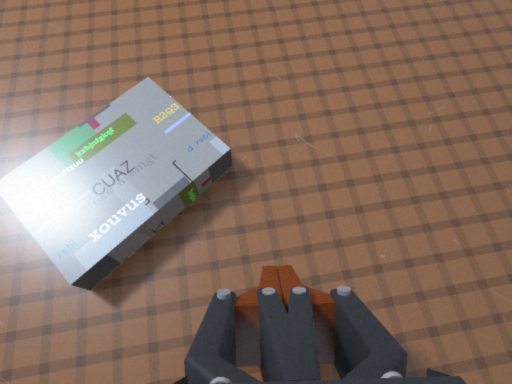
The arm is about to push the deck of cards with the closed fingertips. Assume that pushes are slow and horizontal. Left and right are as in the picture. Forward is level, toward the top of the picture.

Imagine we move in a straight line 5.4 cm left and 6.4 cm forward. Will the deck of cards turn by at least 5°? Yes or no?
Yes

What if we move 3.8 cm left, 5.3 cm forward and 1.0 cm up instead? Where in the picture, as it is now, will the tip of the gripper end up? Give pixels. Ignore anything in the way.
(195, 169)
